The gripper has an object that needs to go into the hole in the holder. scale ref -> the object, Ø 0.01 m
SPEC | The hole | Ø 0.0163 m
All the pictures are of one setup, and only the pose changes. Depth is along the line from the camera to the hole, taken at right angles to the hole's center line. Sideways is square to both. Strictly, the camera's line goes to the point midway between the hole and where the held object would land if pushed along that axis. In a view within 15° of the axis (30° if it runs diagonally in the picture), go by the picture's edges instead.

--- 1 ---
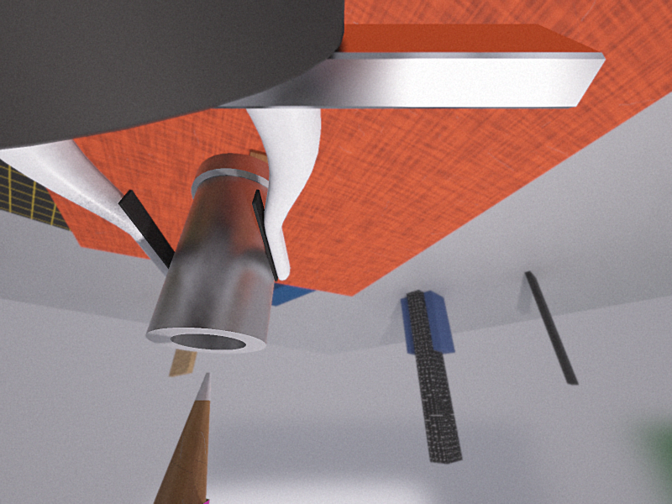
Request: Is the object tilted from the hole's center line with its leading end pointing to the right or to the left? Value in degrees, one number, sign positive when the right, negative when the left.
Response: 0
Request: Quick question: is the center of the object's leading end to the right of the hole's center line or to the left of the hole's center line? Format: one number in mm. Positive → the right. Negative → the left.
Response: +1
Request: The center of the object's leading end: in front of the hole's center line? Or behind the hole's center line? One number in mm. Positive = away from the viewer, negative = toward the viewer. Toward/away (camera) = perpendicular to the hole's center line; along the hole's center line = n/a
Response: -2
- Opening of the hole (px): (209, 342)
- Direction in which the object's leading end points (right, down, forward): [0.00, -0.86, 0.51]

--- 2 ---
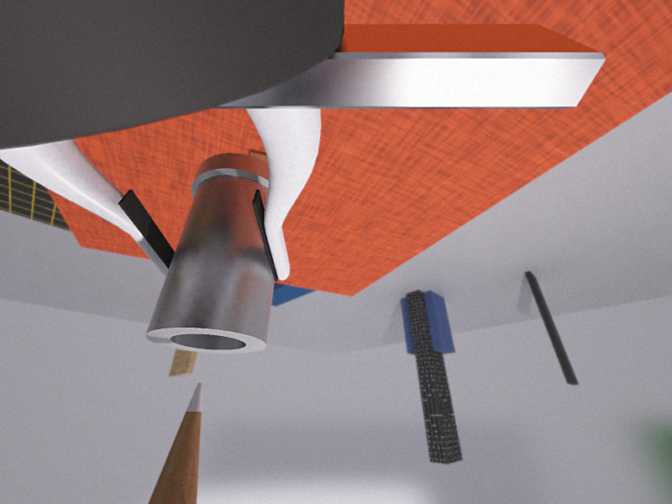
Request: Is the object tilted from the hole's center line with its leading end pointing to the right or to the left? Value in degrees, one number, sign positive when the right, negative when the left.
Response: 0
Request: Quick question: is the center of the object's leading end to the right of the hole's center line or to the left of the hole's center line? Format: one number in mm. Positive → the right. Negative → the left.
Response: 0
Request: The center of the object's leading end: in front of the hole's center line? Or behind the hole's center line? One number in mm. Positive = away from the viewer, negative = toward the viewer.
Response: 0
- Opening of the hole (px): (209, 342)
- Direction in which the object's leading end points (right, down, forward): [0.00, -0.86, 0.51]

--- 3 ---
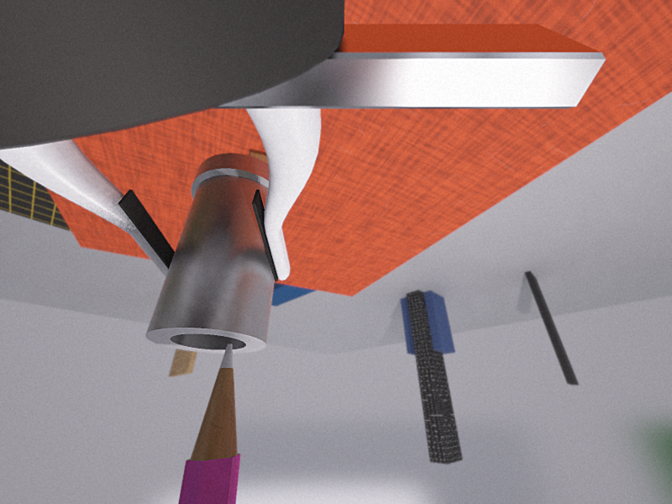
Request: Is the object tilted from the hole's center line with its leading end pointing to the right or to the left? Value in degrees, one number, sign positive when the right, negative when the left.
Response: -3
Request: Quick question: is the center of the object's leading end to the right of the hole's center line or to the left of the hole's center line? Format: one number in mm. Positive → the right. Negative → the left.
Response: +4
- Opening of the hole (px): (209, 342)
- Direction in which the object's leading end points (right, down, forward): [-0.06, -0.86, 0.50]

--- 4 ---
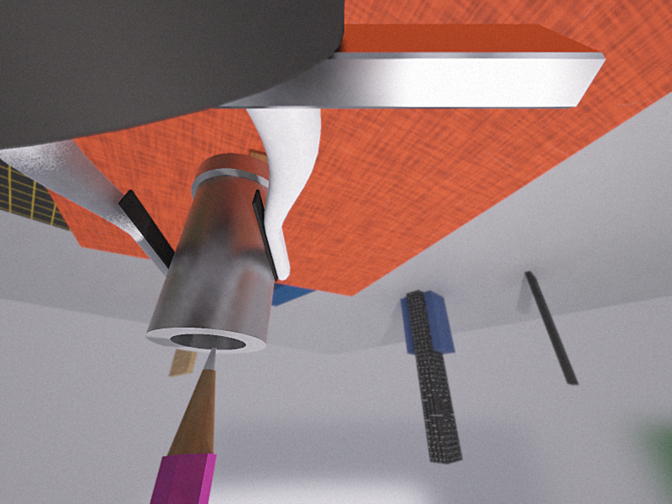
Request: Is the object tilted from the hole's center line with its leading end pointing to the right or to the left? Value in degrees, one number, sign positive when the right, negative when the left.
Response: 0
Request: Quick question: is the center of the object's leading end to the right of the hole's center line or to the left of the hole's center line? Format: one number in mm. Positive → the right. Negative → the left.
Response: +1
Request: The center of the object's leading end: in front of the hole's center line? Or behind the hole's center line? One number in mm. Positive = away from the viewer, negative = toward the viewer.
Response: +5
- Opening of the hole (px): (209, 342)
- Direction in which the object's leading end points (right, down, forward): [-0.05, -0.79, 0.61]

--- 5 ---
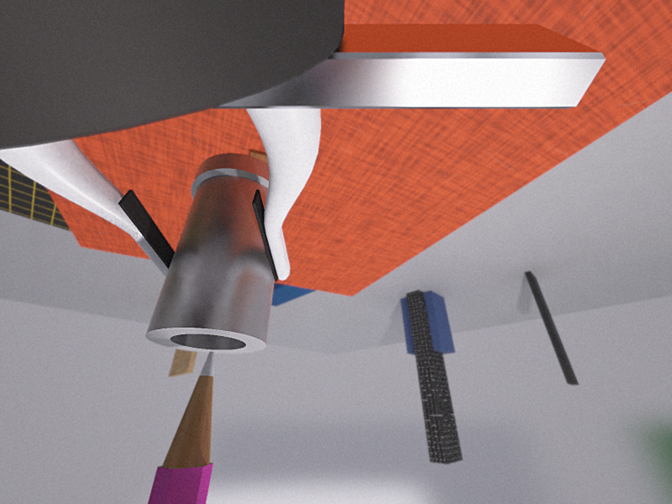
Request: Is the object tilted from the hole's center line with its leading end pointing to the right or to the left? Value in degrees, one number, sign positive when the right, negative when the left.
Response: 0
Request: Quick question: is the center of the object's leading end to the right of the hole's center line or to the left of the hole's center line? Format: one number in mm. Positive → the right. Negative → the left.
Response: +1
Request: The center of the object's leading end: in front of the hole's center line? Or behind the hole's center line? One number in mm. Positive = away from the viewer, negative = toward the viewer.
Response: +2
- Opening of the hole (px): (209, 342)
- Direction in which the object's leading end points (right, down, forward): [0.00, -0.86, 0.52]

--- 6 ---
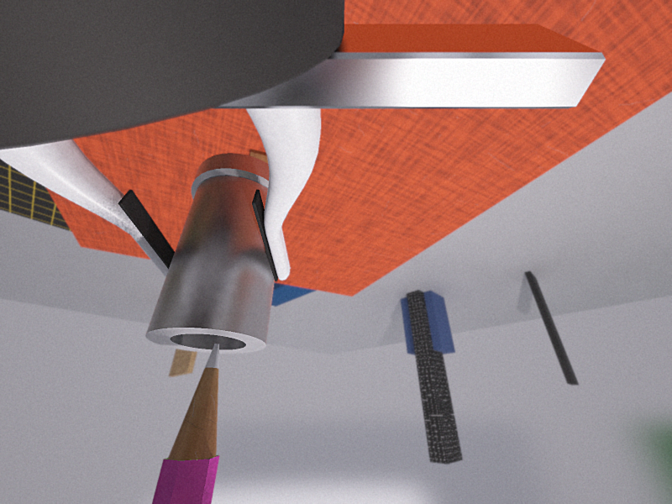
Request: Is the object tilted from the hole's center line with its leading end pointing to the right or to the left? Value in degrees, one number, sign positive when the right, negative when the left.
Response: 0
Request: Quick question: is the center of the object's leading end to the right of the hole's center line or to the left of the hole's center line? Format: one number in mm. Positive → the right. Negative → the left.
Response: +2
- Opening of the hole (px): (209, 342)
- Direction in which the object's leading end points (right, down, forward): [0.00, -0.86, 0.51]

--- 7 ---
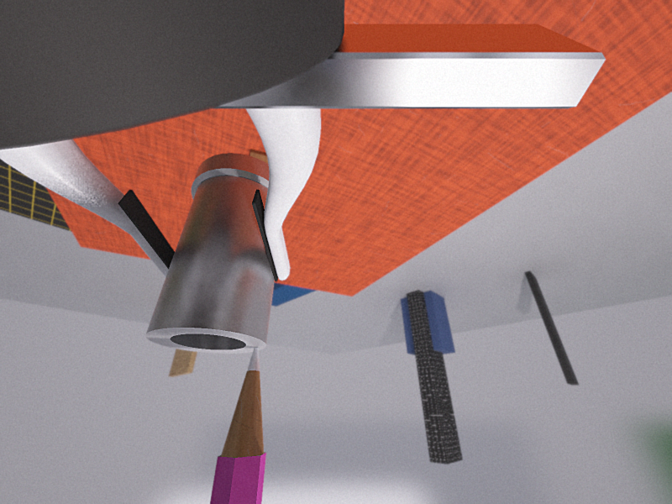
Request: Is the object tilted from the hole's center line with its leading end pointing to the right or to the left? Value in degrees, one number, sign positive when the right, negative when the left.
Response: -1
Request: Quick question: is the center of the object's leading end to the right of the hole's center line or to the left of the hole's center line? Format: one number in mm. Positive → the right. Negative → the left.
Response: +11
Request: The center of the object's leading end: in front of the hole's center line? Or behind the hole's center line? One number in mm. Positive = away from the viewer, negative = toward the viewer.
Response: +1
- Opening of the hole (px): (209, 342)
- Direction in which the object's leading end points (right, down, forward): [-0.02, -0.86, 0.50]

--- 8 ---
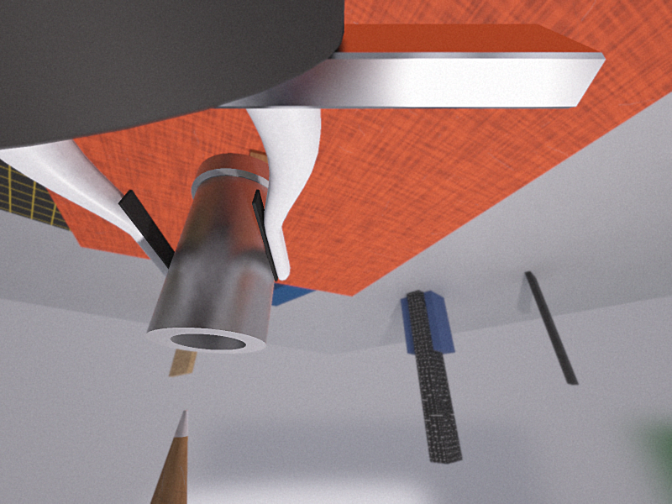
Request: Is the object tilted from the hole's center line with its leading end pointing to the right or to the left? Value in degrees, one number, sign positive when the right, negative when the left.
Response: -3
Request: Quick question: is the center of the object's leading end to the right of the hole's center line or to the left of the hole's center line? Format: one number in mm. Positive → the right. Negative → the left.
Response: -2
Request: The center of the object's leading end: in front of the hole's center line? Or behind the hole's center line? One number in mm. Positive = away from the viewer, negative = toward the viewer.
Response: +14
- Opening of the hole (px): (209, 342)
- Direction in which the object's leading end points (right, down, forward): [-0.02, -0.90, 0.43]
